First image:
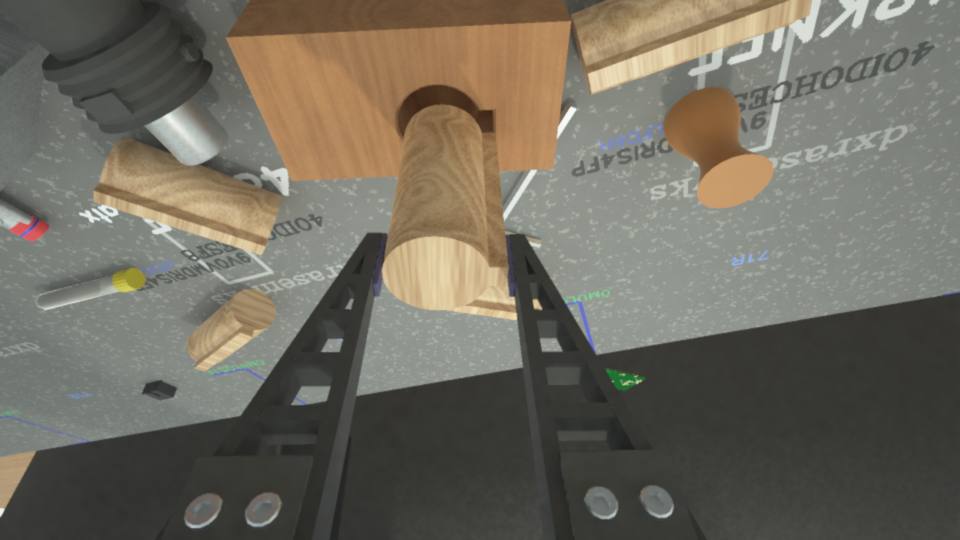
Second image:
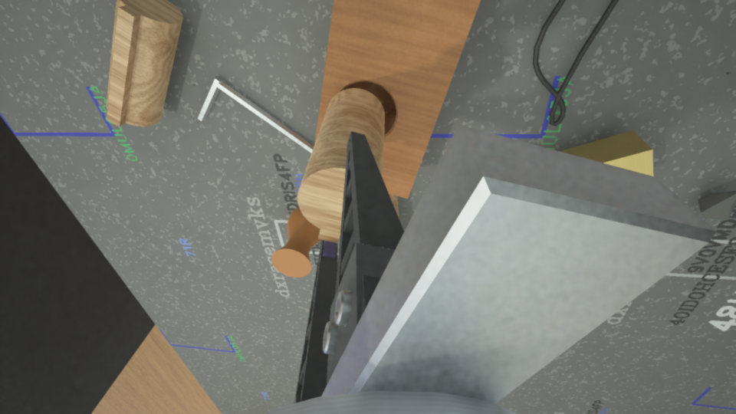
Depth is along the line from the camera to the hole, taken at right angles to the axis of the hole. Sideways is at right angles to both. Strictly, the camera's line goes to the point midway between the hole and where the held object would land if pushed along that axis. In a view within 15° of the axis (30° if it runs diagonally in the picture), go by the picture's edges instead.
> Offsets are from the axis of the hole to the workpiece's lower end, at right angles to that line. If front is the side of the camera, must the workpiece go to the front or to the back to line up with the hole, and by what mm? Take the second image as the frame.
To the front, 1.8 mm.
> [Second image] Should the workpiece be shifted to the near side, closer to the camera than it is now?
Yes
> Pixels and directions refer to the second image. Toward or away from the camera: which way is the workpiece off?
Away from the camera
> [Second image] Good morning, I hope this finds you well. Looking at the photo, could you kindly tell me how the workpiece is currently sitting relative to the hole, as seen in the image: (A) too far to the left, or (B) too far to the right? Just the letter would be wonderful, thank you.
A
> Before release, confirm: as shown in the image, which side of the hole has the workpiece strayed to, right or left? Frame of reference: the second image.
Left
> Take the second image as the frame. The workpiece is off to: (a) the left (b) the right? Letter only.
a
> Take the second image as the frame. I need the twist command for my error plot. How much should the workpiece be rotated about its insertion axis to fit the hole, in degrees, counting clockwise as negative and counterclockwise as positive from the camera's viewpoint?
4°
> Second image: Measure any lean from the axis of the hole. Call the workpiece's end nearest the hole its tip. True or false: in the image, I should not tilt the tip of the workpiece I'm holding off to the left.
True
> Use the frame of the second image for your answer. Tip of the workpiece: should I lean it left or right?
Right.
